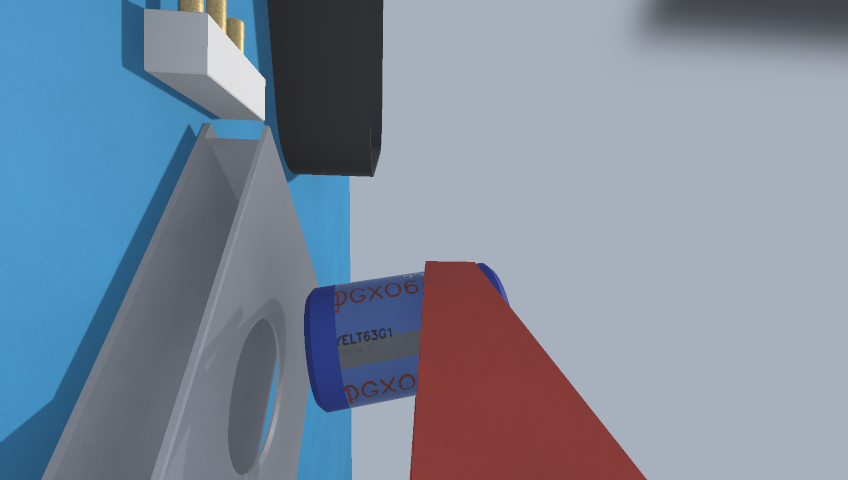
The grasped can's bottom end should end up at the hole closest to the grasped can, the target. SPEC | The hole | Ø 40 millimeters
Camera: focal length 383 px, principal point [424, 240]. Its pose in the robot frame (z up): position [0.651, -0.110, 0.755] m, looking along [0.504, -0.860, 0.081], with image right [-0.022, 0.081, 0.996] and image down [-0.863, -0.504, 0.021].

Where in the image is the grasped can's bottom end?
[315, 349]

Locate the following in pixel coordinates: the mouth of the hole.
[261, 391]

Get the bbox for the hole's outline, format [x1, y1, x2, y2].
[231, 318, 282, 474]

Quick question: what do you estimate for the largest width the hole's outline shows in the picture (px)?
158 px

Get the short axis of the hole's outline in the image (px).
45 px

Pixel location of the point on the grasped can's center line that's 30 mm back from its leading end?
[410, 332]

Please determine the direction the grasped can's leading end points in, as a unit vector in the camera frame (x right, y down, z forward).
[-0.98, 0.14, -0.14]

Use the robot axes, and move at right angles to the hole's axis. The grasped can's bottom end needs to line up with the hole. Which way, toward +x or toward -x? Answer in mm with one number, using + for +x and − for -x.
-13.1

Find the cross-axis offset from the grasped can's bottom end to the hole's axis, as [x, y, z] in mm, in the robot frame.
[-13.1, 5.3, 0.0]

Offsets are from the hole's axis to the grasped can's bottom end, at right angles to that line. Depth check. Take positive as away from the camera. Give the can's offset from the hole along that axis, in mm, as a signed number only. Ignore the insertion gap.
+7.9

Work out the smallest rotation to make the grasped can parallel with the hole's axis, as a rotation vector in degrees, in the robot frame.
[2, -10, 0]

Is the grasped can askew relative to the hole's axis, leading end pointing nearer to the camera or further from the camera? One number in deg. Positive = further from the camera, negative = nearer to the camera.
0

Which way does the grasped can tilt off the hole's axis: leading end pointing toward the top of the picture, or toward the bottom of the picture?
Down

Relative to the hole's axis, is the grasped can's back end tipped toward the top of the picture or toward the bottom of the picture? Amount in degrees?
Up, 10°
